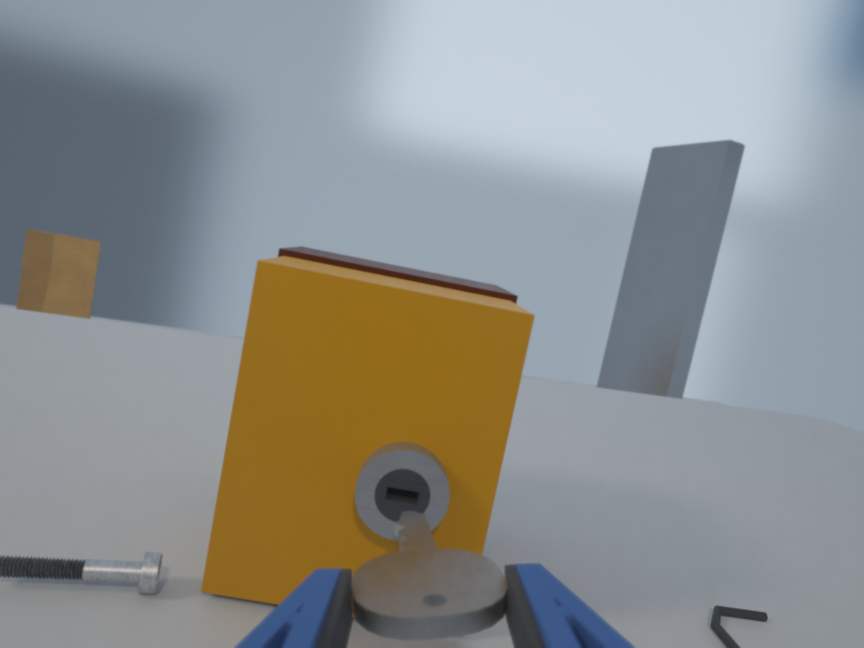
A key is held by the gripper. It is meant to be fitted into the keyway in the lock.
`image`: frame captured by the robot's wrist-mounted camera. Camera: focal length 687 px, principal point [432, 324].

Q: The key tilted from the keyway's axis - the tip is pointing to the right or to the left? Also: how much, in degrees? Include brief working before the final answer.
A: Tip at [407, 516]
30 mm back along its center line: [424, 573]
If it were straight, that would be at [409, 583]
The difference has a component of 15.3 px to the right
At about 5.57 px/mm, that's 15.3 / 5.57 = 2.7 mm
Its back end leans asin(2.7 / 30) = 5° that way, so its tip points to the left
So: left, 5°
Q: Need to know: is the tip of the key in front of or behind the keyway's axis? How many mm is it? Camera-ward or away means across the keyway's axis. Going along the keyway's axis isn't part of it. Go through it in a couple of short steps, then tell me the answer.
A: Tip at [407, 516], keyway at [402, 495]
Gap along the axis ≈ 7.6 mm
Pushed straight in, it lands at [407, 503]
Its miss has a component of 7.8 px away from the viewer
Scale that way ≈ 4.11 px/mm
Offset = 7.8 / 4.11 = 1.9 mm
So: behind, 1.9 mm
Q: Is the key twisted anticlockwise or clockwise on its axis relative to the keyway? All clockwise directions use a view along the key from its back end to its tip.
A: anticlockwise
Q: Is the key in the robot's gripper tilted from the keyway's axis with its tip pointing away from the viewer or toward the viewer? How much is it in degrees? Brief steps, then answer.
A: If it were straight, the key would be seen about 23° from end-on
It's seen about 20° from end-on
Its back end leans 23 - 20 = 3° toward the viewer, so its tip points away from the viewer
So: away, 3°
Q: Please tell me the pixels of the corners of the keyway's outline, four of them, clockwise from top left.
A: [387, 486], [419, 492], [417, 504], [384, 499]
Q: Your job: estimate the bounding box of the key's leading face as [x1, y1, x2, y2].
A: [402, 510, 412, 522]
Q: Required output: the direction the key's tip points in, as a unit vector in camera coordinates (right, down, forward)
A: [-0.13, -0.07, 0.99]
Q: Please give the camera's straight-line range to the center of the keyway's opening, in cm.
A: 16.5 cm
